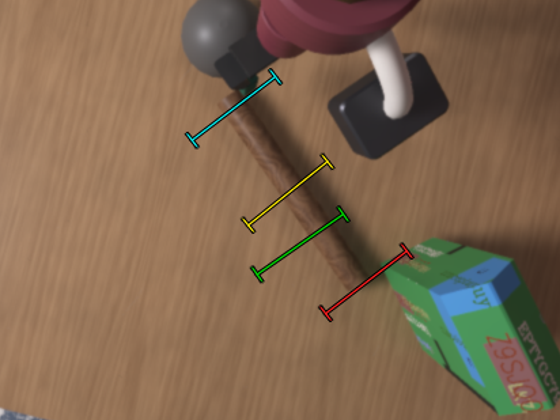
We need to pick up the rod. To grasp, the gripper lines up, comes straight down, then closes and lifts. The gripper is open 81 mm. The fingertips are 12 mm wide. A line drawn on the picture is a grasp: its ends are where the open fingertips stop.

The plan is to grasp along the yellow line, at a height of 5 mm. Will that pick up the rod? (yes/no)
yes
